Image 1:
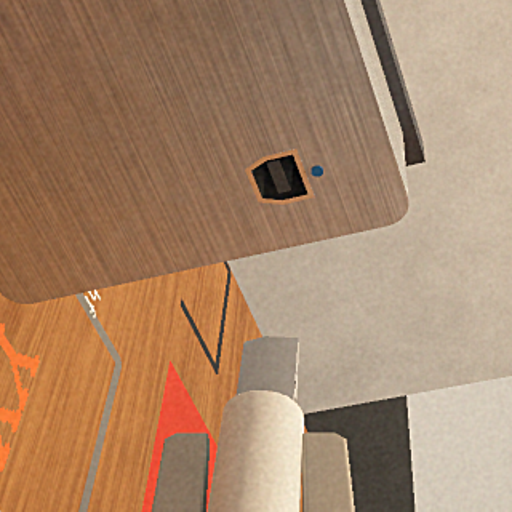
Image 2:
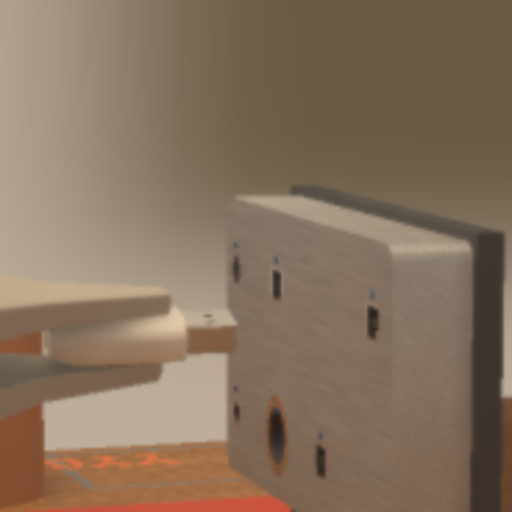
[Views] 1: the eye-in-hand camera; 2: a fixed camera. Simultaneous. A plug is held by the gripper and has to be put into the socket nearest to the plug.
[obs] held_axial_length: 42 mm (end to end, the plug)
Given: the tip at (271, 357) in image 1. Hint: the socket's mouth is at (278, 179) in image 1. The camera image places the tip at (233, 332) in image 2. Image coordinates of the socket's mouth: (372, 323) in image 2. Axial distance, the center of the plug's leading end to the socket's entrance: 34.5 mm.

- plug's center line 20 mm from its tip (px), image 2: (145, 336)
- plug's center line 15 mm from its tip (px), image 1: (261, 447)
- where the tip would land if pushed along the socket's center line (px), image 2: (379, 327)
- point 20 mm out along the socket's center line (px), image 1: (270, 260)
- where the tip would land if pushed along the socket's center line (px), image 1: (285, 202)
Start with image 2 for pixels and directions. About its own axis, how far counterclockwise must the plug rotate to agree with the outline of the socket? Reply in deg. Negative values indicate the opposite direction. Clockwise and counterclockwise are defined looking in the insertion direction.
18
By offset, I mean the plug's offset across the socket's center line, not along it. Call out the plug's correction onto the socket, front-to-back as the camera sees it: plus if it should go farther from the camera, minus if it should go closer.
+4.6 mm
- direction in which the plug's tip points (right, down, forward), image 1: [0.06, -0.49, 0.87]
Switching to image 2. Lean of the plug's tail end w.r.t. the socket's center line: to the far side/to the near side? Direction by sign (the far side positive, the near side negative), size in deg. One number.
1
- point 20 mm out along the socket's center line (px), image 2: (289, 326)
